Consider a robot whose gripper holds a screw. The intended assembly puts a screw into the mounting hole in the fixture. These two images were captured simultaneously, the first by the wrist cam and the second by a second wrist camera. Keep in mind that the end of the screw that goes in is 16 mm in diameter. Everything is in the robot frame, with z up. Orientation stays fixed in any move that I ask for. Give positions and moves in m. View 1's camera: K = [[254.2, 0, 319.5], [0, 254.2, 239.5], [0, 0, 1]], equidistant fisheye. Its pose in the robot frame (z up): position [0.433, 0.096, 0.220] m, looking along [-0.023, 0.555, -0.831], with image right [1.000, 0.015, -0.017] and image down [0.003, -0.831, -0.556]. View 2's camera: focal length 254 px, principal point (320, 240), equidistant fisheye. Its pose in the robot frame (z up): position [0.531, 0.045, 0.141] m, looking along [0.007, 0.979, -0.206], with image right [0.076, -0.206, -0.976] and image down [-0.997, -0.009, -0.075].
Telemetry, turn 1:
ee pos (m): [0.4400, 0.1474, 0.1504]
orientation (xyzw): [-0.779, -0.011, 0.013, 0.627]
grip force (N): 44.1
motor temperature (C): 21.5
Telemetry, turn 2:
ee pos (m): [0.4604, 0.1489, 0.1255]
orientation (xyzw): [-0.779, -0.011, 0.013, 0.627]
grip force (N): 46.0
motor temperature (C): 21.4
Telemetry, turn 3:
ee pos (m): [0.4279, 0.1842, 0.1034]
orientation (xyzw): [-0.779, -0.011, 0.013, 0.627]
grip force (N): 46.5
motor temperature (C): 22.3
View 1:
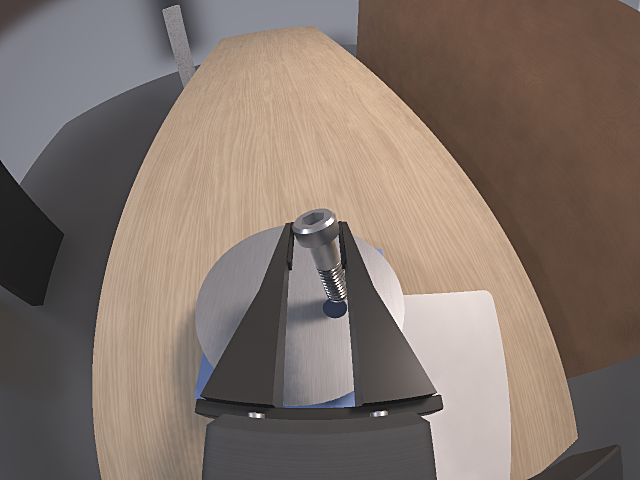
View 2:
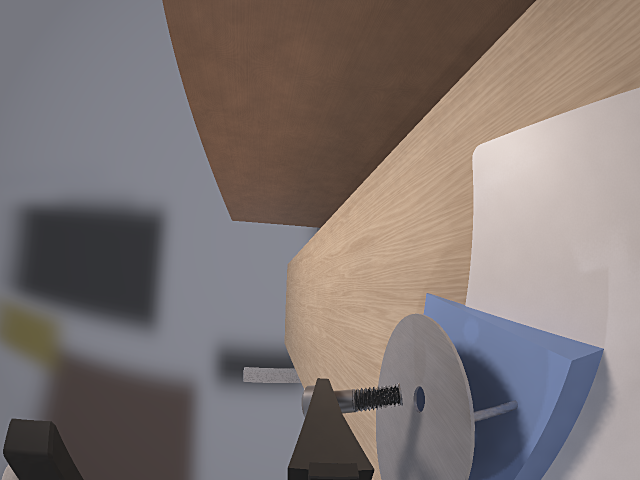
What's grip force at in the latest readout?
46.5 N
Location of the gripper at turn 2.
[0.4604, 0.1489, 0.1255]
